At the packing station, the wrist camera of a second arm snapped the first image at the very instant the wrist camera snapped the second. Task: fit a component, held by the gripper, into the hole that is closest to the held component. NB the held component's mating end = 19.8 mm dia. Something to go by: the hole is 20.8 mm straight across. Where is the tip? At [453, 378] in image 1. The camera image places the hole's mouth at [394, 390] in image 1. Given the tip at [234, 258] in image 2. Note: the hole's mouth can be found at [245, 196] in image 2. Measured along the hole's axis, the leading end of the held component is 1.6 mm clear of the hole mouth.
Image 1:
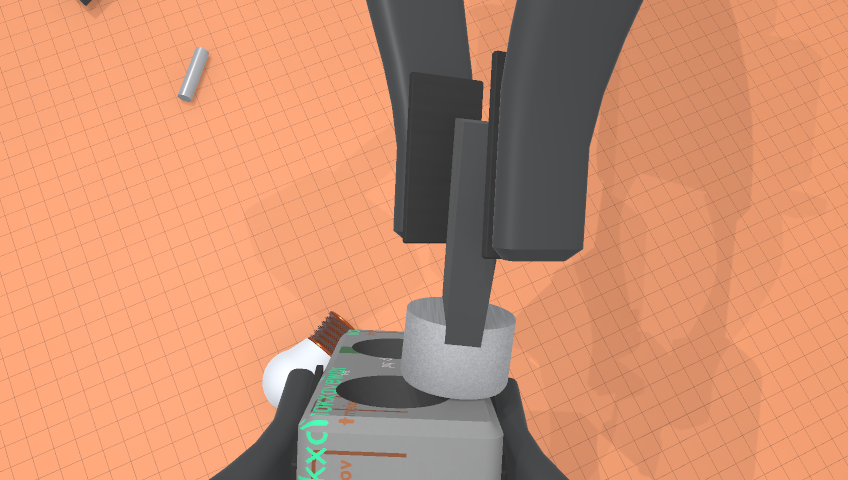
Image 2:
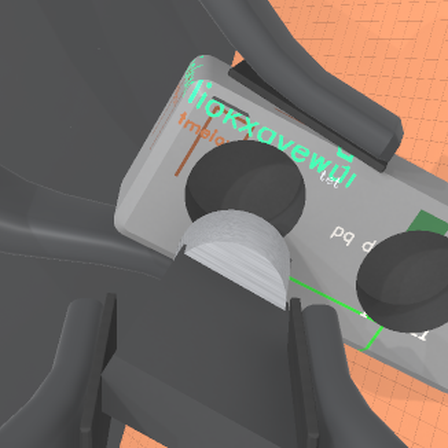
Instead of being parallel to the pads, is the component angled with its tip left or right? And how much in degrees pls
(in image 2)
7° right
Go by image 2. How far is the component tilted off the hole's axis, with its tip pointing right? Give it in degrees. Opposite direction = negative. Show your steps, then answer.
Tip at [234, 258]
30 mm back along its center line: [210, 356]
If it were straight, that would be at [237, 358]
The difference has a component of 26.4 px left
At about 6.84 px/mm, that's 26.4 / 6.84 = 3.9 mm
Its rear end leans asin(3.9 / 30) = 7° that way, so its tip points right
So: 7
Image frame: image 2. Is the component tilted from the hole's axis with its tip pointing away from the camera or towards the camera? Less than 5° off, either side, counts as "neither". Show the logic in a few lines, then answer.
Tip at [234, 258]
30 mm back along its center line: [210, 356]
If it were straight, that would be at [237, 358]
The difference has a component of 2.1 px towards the camera
At about 5.82 px/mm, that's 2.1 / 5.82 = 0.4 mm
Its rear end leans asin(0.4 / 30) = 1° that way, so its tip points away from the camera
So: neither
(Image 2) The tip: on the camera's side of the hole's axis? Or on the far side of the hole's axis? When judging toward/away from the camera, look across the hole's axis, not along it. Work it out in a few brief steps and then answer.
Image 2: tip at [234, 258], hole at [245, 196]
Image 1: tip at [453, 378], hole at [394, 390]
Let g be the gap along the axis, d the offset away from image 2's camera, and s the offset to the right in image 2
s ≈ -2.4 mm
In image 2 it looks 10.8 mm out along the axis: 0.43 g + 0.9 d + 0.01 s = 10.8
In image 1 it looks 2.6 mm out along the axis: 0.96 g + 0.14 d + 0.23 s = 2.6
Solving: g = 1.6 mm, d = 11.2 mm
So: far side
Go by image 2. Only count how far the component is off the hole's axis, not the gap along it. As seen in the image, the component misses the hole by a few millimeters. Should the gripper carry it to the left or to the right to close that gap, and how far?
To the right, 2.4 mm
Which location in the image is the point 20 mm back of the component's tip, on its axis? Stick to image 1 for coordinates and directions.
[466, 273]
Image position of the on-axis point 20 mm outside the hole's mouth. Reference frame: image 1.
[399, 279]
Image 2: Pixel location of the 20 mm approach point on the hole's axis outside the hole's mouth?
[248, 252]
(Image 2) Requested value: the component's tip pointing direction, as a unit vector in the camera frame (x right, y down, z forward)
[0.13, -0.35, 0.93]
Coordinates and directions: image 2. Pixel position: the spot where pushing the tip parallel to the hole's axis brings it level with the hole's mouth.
[234, 254]
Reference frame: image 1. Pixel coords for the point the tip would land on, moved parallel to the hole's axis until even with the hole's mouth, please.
[452, 387]
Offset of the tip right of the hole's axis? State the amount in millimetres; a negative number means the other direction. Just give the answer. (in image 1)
10.6
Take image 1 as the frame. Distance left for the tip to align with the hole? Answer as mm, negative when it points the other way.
10.6
